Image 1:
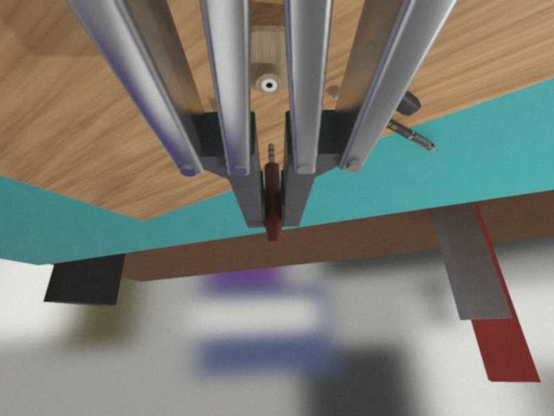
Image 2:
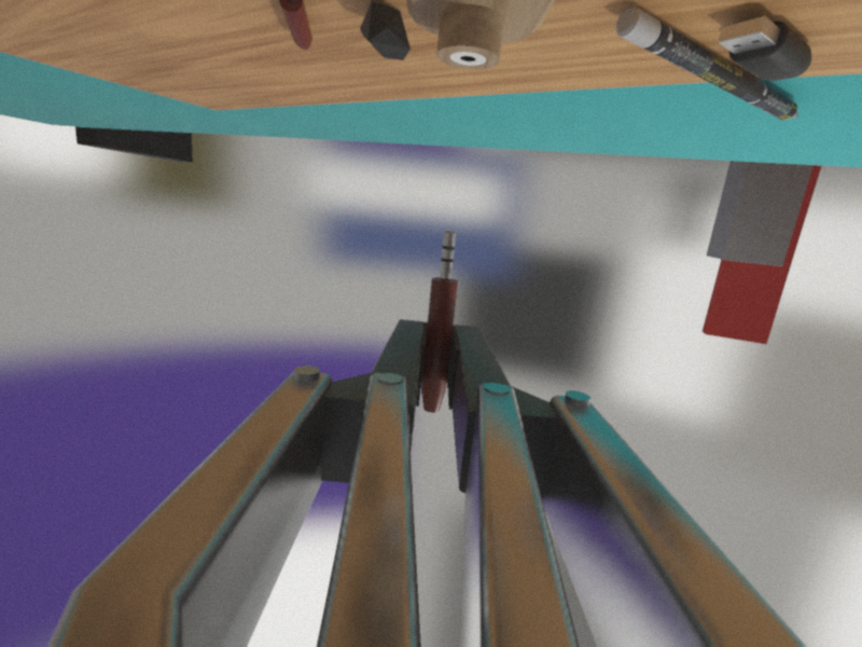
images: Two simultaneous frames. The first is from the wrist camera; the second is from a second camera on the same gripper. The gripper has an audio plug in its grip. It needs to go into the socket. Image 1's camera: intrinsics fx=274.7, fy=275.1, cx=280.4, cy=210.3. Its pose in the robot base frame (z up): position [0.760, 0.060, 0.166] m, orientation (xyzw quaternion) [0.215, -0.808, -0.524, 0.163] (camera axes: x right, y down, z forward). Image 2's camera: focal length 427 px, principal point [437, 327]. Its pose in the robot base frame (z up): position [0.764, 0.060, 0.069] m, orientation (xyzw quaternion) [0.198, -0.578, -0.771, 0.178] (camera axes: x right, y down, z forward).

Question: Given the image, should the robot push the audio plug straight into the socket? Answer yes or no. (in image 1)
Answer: Yes. It's lined up and straight, so slide it straight in.
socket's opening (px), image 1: [269, 85]
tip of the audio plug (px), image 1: [271, 144]
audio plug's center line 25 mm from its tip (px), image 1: [272, 184]
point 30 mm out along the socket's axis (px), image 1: [270, 124]
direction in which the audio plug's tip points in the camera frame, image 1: [-0.04, -0.92, 0.40]
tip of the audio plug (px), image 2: [450, 230]
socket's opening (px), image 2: [468, 58]
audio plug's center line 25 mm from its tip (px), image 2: [441, 316]
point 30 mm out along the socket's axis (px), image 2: [455, 180]
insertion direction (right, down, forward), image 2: [0.10, -0.96, -0.25]
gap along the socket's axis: 43.8 mm
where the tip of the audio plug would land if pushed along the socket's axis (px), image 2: [468, 58]
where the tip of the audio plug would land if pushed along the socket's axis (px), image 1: [269, 85]
